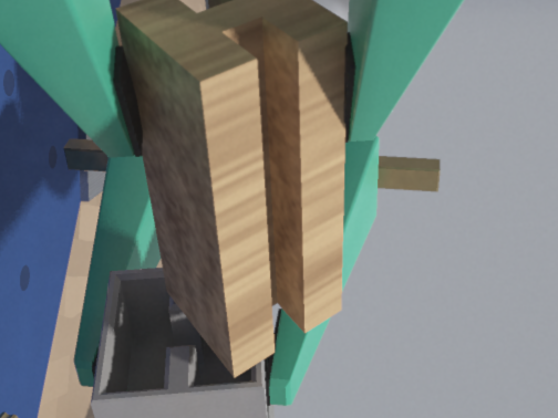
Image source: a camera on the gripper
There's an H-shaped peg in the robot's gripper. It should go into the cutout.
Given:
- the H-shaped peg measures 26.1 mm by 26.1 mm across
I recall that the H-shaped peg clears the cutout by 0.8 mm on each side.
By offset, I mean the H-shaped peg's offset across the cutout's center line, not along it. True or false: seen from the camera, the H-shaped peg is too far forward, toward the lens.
False
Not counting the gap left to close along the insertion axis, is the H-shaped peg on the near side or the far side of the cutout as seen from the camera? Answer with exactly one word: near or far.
far
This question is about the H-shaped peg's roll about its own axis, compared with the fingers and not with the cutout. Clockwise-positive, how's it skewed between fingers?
-32°
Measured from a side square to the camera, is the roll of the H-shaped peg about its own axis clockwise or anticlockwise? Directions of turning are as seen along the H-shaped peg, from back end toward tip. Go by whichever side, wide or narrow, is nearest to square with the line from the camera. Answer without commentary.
Anticlockwise
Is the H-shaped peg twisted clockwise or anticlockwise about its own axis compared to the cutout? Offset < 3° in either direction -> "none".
Anticlockwise
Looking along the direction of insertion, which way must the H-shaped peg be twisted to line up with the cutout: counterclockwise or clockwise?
clockwise
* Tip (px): (252,300)
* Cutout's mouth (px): (181,324)
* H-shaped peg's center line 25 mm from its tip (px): (245,214)
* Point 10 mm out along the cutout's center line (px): (175,292)
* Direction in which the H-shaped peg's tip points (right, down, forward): [0.02, 0.80, 0.60]
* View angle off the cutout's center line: 39°
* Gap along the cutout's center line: 2 mm
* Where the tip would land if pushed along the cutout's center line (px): (253,305)
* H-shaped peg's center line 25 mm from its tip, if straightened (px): (245,214)
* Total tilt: 0°
